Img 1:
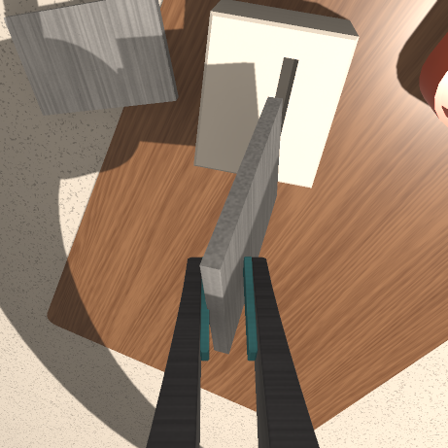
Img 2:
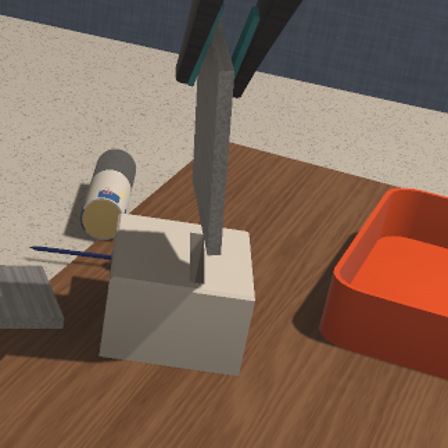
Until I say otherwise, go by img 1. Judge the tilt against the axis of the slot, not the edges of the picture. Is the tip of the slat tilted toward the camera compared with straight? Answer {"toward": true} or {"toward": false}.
{"toward": true}

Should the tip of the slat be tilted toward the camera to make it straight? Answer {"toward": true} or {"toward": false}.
{"toward": false}

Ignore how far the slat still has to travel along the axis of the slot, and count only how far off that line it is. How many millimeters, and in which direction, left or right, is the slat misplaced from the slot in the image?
1 mm, left

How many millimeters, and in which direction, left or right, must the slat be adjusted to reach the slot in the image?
1 mm, right

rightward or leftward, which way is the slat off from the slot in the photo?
leftward

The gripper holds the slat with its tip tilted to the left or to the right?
The tip is tilted to the right.

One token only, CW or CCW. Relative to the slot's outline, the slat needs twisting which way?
CW

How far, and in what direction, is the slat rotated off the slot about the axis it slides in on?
8 degrees counterclockwise

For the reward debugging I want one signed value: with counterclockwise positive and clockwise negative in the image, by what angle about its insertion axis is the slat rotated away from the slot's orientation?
8°

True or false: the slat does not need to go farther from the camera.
True

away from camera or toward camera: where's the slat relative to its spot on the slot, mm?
away from camera, 6 mm

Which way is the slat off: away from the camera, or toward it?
away
